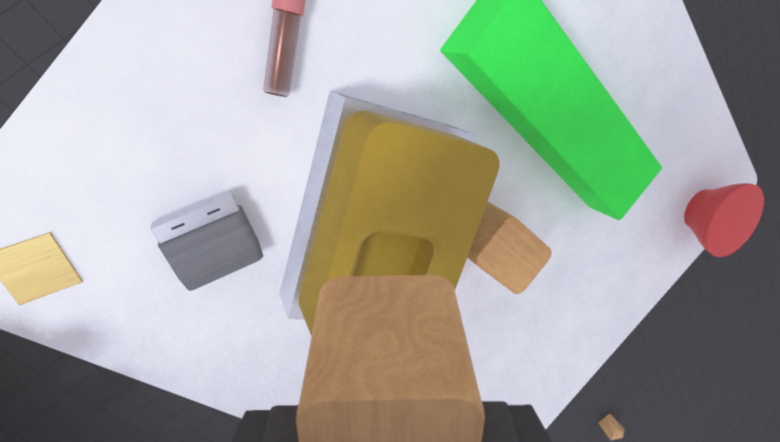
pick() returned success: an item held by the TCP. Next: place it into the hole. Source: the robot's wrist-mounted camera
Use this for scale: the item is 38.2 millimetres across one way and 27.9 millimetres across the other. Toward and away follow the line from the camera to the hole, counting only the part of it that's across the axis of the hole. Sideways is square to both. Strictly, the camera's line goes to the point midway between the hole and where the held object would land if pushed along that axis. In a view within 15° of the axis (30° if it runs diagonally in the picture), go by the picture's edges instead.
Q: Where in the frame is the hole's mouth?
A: [390, 286]
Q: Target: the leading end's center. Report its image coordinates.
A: [387, 346]
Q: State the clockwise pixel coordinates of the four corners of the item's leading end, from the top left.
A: [319, 277], [454, 275], [444, 403], [331, 406]
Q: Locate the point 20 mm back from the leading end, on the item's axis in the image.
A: [389, 424]
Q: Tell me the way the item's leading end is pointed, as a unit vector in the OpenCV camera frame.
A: [-0.02, -0.47, 0.88]
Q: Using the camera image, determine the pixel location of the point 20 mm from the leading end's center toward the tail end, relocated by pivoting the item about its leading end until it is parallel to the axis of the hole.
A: [428, 411]
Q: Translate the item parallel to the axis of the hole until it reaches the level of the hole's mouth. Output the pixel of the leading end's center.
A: [319, 237]
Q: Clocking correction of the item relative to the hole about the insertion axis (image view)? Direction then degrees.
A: CW 19 deg
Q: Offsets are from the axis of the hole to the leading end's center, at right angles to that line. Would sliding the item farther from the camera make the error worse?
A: No
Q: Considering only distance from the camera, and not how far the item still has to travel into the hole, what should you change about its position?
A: Move it farther from the camera
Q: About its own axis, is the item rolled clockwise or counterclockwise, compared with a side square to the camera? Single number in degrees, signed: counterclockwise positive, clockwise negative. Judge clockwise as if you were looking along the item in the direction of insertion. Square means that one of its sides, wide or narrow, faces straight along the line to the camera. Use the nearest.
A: -1
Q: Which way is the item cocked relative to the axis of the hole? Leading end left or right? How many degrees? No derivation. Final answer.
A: right, 21°
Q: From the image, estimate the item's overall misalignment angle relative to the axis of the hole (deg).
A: 21°
